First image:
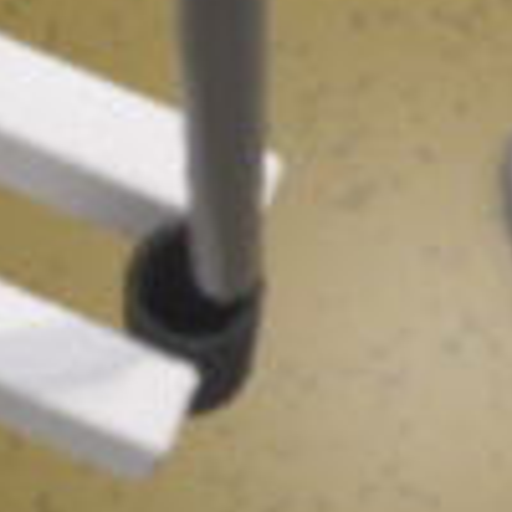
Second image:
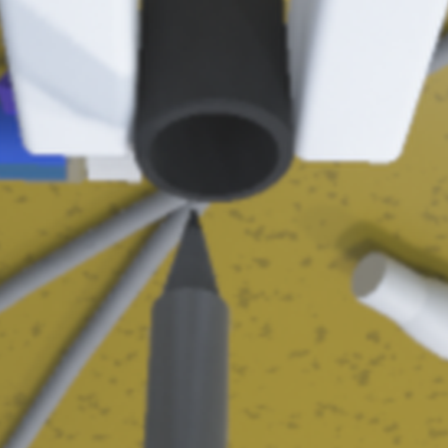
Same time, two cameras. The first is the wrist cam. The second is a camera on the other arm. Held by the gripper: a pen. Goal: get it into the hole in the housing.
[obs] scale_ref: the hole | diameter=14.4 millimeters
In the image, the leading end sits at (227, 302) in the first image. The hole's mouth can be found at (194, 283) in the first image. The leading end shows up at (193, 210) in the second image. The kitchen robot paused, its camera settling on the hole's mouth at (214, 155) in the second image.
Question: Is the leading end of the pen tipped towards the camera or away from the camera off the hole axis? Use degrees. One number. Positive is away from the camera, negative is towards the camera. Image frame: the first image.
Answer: 0.5
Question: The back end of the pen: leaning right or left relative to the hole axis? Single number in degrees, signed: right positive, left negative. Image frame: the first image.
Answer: -2.5
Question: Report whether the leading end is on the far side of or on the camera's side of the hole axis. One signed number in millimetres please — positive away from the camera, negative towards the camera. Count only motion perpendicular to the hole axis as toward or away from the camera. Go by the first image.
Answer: -3.4
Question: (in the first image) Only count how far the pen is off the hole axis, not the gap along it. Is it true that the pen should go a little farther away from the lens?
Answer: Yes
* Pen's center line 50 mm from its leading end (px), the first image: (224, 140)
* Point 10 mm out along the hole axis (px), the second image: (214, 228)
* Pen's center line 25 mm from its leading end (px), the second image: (186, 404)
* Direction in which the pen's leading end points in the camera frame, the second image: [0.05, -0.76, 0.65]
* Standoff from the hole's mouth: 3.8 mm
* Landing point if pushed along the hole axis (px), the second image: (193, 184)
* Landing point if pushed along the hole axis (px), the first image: (226, 312)
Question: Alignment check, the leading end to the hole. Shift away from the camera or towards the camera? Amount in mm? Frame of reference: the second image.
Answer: Towards, 5.0 mm
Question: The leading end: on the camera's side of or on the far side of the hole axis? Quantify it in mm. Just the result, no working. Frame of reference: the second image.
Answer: Far side, 5.0 mm
